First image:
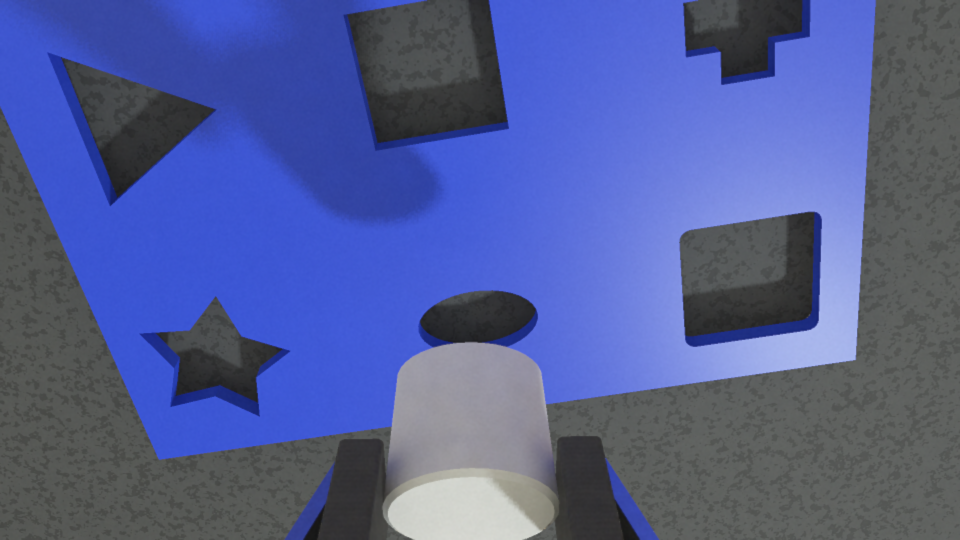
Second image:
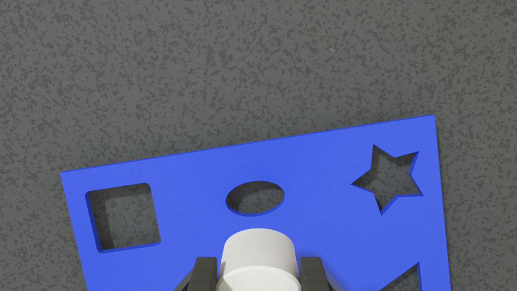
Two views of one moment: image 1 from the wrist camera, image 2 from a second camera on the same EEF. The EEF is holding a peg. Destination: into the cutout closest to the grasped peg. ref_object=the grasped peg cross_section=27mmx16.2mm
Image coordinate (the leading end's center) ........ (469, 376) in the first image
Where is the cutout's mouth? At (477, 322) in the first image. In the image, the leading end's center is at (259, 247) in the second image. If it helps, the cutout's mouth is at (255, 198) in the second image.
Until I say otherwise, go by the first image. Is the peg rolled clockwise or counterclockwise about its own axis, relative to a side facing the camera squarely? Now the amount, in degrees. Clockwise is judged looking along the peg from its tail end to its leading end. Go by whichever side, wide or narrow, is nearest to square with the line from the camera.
0°
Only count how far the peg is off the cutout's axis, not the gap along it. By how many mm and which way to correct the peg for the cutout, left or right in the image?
1.9 mm right
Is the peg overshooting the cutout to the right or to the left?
left
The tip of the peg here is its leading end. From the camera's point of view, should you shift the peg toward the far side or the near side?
The far side
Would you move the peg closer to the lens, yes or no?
No
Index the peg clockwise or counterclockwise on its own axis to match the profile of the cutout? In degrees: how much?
9° counterclockwise
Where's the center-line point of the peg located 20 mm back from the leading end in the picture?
(470, 446)
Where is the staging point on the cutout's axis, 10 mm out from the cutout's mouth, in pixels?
(478, 347)
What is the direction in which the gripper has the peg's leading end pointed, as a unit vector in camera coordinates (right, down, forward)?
[-0.02, -0.48, 0.88]
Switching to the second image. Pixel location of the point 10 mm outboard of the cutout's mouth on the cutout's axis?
(254, 205)
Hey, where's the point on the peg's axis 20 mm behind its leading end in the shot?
(258, 270)
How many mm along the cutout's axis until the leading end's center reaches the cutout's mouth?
33.9 mm
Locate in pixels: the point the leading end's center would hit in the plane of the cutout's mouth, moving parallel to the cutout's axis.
(259, 218)
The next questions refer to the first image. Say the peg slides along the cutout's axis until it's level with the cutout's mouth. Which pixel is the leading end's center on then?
(468, 286)
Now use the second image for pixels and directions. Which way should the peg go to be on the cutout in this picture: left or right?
left
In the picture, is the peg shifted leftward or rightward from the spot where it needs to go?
It's shifted rightward.
